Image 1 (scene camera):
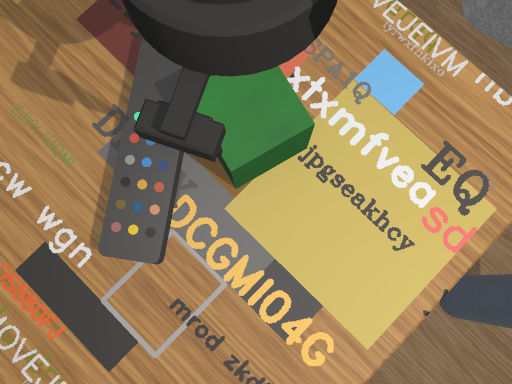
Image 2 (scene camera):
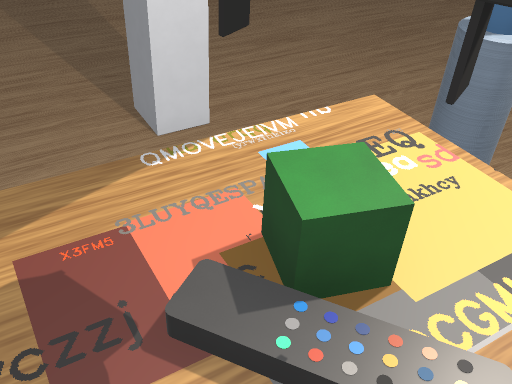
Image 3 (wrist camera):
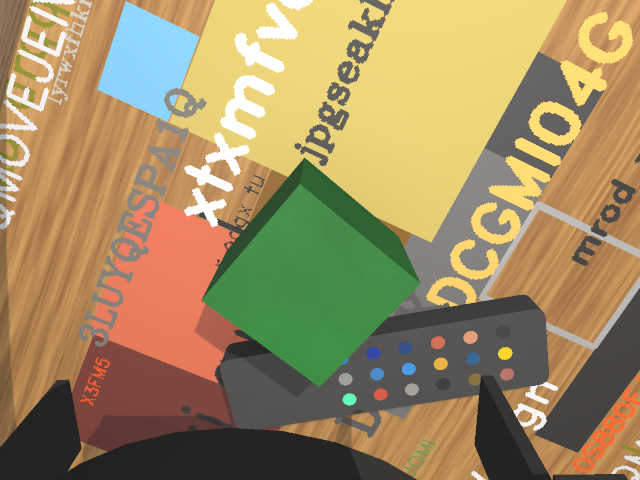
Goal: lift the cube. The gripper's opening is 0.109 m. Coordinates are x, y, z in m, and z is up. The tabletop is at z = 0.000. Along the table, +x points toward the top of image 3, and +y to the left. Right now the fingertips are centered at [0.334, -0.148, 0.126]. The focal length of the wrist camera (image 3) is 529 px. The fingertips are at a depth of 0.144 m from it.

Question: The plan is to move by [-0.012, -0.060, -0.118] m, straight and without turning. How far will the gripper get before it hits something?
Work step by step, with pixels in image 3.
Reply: Path of the gripper's tip: [276, 411] to [417, 283]
Height above the table: 0.126 m to 0.008 m
After 0.075 m, a finger hits the cube at [232, 305].
Answer: About 0.075 m

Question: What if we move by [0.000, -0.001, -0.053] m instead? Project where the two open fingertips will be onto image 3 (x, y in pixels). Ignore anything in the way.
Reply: [142, 324] and [438, 321]

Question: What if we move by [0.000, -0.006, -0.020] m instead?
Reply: [125, 373] and [479, 370]
